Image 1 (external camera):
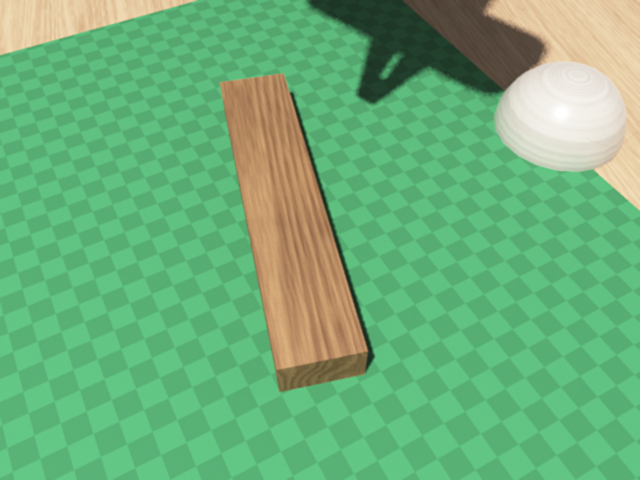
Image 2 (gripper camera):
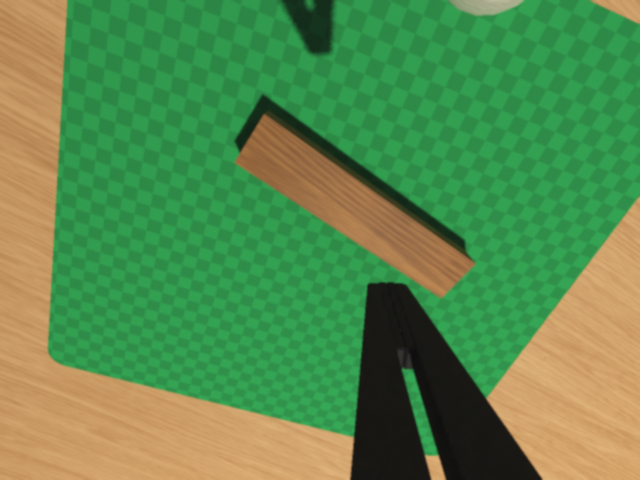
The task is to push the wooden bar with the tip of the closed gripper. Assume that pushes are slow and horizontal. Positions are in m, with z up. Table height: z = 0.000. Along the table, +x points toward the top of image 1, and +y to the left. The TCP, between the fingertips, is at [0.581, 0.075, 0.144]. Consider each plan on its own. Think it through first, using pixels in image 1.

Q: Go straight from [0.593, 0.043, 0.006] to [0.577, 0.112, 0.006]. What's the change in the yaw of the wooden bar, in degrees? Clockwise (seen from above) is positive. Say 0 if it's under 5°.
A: Center of mass: [281, 207]
Path: [371, 160] to [231, 183]
Looking along the push, its line passes 0.024 m right of the center of mass.
Pushing on the right turns it counterclockwise.
Answer: -27

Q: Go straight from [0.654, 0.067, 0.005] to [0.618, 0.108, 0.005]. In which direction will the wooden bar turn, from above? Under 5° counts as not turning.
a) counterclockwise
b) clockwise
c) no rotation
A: Center of mass: [281, 207]
Path: [323, 85] to [245, 129]
Looking along the push, its line passes 0.059 m right of the center of mass.
Pushing on the right turns it counterclockwise.
Answer: a

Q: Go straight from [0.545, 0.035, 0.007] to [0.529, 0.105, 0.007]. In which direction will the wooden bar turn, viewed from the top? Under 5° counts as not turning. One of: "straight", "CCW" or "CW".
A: Center of mass: [281, 207]
Path: [394, 235] to [237, 263]
Looking along the push, its line passes 0.025 m left of the center of mass.
Pushing on the left turns it clockwise.
Answer: CW

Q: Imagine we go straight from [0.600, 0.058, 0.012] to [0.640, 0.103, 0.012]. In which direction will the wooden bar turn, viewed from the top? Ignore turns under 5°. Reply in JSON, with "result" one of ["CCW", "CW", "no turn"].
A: Center of mass: [281, 207]
Path: [342, 142] to [257, 92]
Looking along the push, its line passes 0.050 m right of the center of mass.
Pushing on the right turns it counterclockwise.
Answer: {"result": "CCW"}

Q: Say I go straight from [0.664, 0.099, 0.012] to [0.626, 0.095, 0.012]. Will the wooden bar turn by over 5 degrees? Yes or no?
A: Center of mass: [281, 207]
Path: [267, 63] to [271, 108]
Looking along the push, its line passes 0.001 m right of the center of mass.
That leaves almost no lever to turn it.
Answer: No
